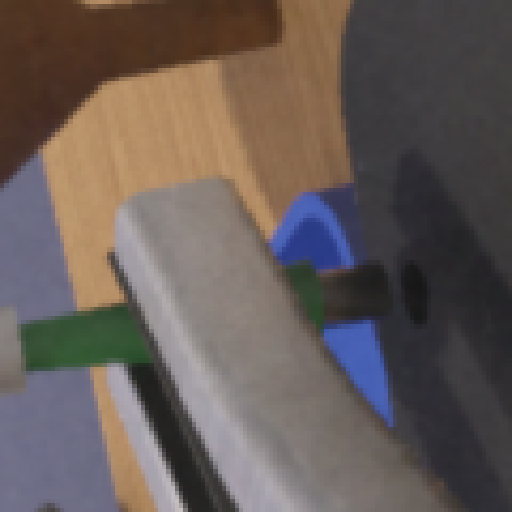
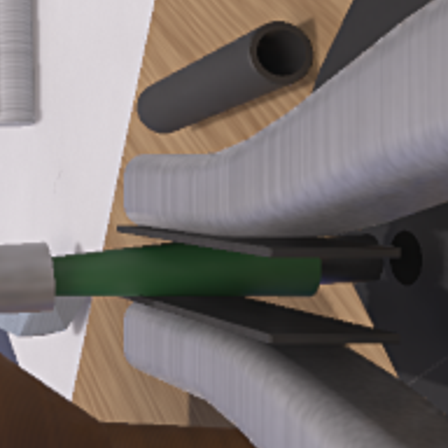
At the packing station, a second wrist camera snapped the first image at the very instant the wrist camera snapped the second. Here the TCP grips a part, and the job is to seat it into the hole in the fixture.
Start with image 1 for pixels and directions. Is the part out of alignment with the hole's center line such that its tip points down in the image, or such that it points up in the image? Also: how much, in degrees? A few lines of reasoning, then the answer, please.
Tip at [383, 289]
30 mm back along its center line: [12, 349]
If it were straight, that would be at [20, 362]
The difference has a component of 13.7 px up in the image
At about 13.26 px/mm, that's 13.7 / 13.26 = 1.0 mm
Its back end leans asin(1.0 / 30) = 2° that way, so its tip points down in the image
Answer: Down, 2°

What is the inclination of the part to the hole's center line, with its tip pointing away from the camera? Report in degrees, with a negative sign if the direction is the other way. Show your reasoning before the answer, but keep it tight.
If it were straight, the part would be seen about 67° from end-on
It's seen about 75° from end-on
Its back end leans 75 - 67 = 8° away from the camera, so its tip points towards the camera
Answer: -8

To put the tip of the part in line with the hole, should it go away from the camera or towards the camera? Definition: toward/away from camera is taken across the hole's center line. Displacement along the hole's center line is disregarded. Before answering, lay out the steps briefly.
Image 1: tip at [383, 289], hole at [415, 294]
Image 2: tip at [372, 257], hole at [405, 258]
Let g be the gap along the axis, d the offset away from image 1's camera, and s the offset downward in image 1
s ≈ -0.8 mm
In image 1 it looks 2.5 mm out along the axis: 0.91 g + 0.41 d = 2.5
In image 2 it looks 0.0 mm across the axis (down is positive): 0.68 d + 0.73 s = 0.0
Solving: g = 2.4 mm, d = 0.9 mm
Answer: Towards

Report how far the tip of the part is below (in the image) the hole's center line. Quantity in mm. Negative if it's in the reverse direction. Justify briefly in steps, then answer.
Tip at [383, 289], hole at [415, 294]
Gap along the axis ≈ 2.3 mm
Pushed straight in, it lands at [409, 284]
Its miss has a component of 10.8 px up in the image
Scale that way ≈ 13.01 px/mm
Offset = 10.8 / 13.01 = 0.8 mm
Answer: -0.8
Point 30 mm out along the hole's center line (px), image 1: [54, 367]
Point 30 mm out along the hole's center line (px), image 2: [78, 257]
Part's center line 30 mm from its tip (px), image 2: [42, 276]
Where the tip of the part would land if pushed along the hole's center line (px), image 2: [398, 257]

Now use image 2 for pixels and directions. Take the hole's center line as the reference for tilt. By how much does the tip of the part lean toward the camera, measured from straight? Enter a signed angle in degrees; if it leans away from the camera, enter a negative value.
7°

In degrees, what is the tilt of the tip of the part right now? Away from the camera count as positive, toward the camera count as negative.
-7°
